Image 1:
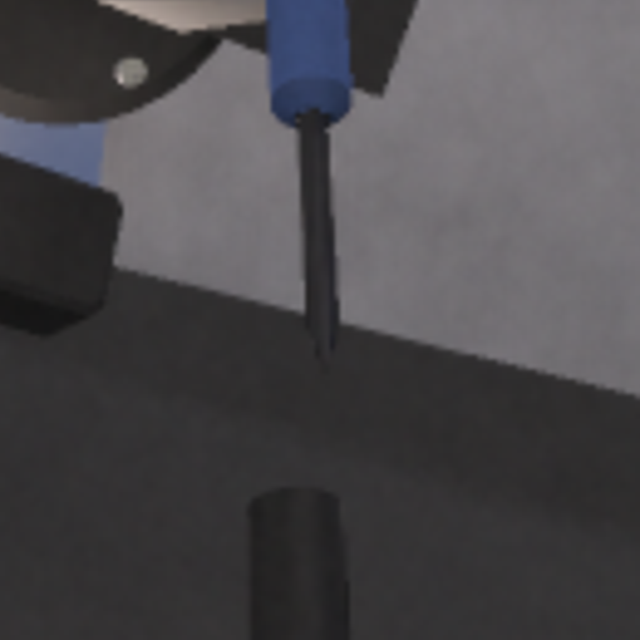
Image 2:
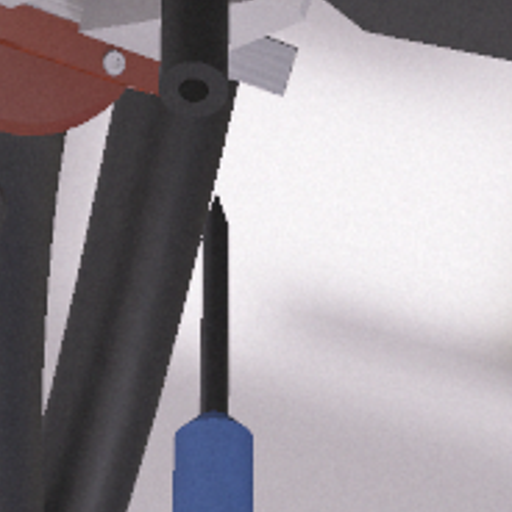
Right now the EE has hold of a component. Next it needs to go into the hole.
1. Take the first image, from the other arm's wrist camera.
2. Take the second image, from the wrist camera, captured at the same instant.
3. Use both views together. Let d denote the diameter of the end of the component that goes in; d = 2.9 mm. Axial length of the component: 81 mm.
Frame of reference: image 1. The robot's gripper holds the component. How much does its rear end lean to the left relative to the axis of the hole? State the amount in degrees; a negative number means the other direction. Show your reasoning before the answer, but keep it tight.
Tip at (325, 370)
30 mm back along its center line: (311, 104)
If it were straight, that would be at (312, 103)
The difference has a component of 1.4 px to the left
At about 10.53 px/mm, that's 1.4 / 10.53 = 0.1 mm
Its rear end leans asin(0.1 / 30) = 0° that way
Final answer: 0
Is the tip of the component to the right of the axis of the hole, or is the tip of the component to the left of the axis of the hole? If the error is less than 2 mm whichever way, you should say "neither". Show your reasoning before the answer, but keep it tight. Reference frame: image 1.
Tip at (325, 370), hole at (295, 509)
Gap along the axis ≈ 13.4 mm
Pushed straight in, it lands at (332, 511)
Its miss has a component of 36.4 px to the right
Scale that way ≈ 12.45 px/mm
Offset = 36.4 / 12.45 = 2.9 mm
Final answer: right
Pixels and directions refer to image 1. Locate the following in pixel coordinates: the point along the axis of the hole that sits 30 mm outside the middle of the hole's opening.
(285, 213)
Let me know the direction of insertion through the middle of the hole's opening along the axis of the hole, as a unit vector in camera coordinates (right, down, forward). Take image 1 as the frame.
[0.00, 0.84, -0.54]
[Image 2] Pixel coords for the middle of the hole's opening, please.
(193, 90)
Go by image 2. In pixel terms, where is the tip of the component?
(216, 195)
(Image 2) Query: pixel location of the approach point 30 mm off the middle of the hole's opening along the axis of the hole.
(188, 317)
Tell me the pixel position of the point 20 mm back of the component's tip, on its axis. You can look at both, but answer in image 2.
(214, 352)
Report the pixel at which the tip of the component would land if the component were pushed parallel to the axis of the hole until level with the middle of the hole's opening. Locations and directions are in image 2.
(217, 99)
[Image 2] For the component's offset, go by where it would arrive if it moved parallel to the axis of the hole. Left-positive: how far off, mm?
-2.7 mm
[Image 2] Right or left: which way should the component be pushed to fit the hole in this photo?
It should be pushed to the left.
